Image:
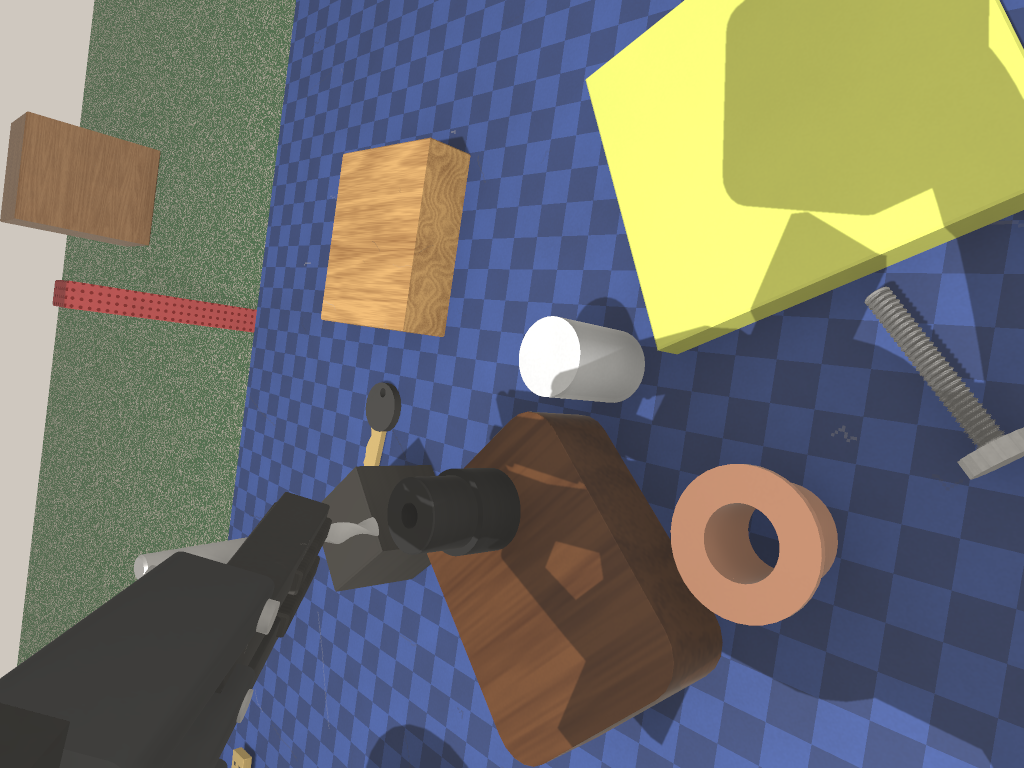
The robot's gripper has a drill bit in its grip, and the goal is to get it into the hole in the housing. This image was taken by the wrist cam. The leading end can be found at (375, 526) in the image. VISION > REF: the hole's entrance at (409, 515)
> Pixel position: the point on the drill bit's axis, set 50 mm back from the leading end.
(185, 560)
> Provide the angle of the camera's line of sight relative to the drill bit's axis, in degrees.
49 degrees
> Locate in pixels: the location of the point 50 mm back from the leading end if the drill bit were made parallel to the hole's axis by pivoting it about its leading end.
(173, 545)
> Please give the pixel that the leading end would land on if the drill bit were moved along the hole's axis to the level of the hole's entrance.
(406, 523)
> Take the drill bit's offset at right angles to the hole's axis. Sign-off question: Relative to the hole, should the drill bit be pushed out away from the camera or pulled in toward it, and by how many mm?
In toward the camera, 1.3 mm
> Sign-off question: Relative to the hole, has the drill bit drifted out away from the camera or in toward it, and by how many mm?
Out away from the camera, 1.3 mm
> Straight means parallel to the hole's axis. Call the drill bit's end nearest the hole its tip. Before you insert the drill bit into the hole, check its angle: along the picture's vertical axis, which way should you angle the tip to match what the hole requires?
Down
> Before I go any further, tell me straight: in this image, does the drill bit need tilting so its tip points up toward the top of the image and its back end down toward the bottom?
No
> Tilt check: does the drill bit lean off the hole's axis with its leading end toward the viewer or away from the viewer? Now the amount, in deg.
away, 6 degrees
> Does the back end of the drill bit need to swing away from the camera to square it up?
Yes
